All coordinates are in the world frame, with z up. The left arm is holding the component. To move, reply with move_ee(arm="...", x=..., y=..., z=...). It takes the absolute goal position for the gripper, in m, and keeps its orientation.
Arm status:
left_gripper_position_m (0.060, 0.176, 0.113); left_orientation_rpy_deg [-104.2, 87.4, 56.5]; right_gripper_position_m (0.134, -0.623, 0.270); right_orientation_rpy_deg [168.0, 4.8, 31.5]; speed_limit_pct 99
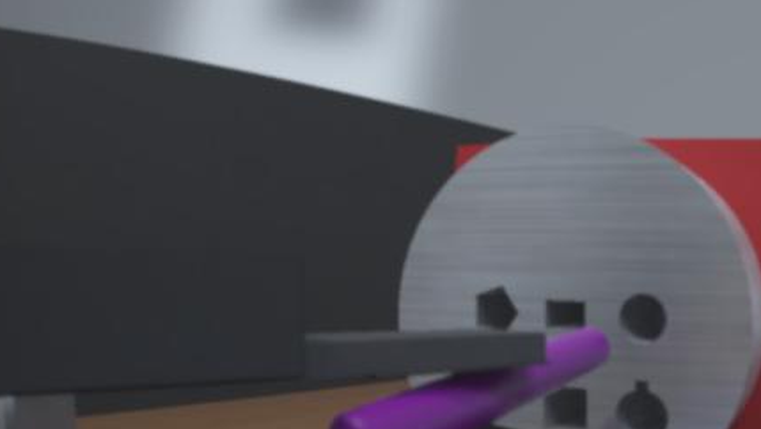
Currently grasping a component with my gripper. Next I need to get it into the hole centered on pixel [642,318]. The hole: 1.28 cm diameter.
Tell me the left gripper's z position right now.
0.113
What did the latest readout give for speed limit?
99%
